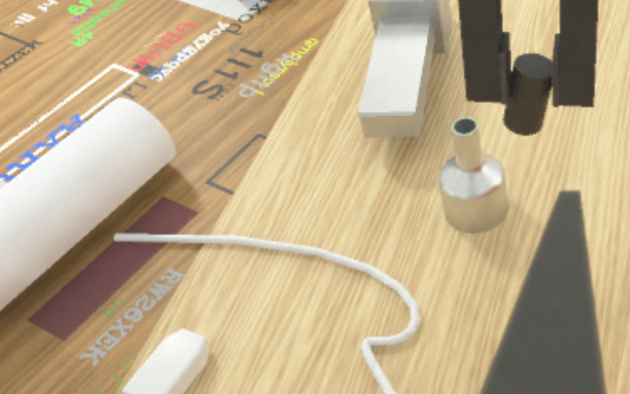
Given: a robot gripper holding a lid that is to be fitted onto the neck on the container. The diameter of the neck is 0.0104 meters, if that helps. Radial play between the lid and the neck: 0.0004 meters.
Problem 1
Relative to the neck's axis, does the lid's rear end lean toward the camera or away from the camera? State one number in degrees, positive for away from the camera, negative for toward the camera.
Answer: 1.2
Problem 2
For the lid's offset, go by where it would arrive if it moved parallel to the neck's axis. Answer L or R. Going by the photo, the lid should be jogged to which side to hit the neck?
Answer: L
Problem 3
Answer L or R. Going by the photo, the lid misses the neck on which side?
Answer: R
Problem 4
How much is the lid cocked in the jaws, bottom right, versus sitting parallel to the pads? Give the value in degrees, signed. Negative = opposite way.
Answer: -10.5
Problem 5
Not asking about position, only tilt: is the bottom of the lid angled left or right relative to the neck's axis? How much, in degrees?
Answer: Left, 12.4°
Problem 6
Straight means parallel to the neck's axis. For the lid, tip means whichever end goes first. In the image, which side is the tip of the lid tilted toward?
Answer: Left
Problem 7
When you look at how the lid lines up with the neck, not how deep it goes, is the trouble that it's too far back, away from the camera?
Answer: No
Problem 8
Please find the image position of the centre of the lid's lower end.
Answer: (522, 122)
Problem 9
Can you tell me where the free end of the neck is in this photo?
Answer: (464, 126)
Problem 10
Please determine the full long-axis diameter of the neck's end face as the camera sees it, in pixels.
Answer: 27 px
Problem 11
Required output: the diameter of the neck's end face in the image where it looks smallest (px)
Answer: 18 px
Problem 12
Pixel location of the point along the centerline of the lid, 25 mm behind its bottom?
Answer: (533, 70)
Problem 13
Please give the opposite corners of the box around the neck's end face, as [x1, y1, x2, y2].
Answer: [451, 116, 478, 135]
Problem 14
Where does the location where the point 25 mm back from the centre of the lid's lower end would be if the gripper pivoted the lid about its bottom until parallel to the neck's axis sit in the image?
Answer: (519, 71)
